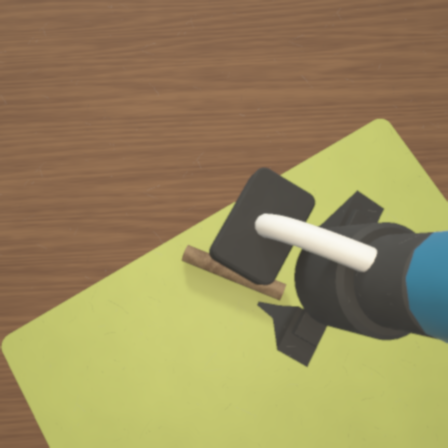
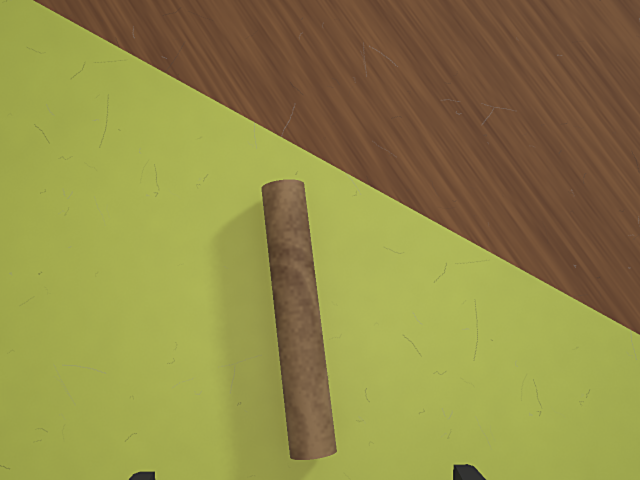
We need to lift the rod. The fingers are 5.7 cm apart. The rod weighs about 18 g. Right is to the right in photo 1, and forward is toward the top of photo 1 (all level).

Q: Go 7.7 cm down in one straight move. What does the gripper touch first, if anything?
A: Nothing
